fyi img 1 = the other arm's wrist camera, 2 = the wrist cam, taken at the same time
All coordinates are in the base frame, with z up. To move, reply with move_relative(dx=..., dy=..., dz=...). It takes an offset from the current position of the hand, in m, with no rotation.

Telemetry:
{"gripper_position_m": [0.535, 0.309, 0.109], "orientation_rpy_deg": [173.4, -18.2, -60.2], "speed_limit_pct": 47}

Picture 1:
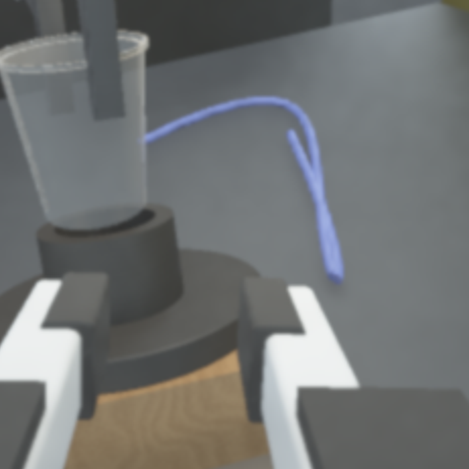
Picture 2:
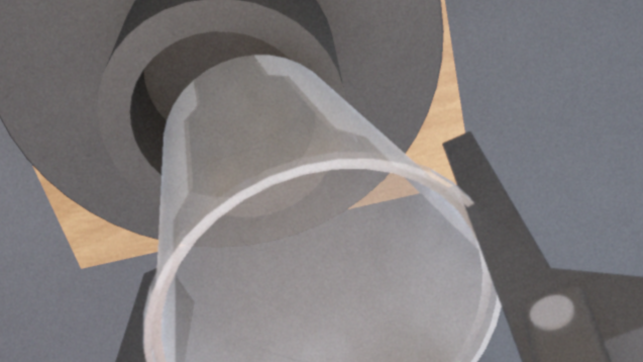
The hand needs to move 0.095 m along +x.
move_relative(dx=0.095, dy=0.000, dz=0.000)
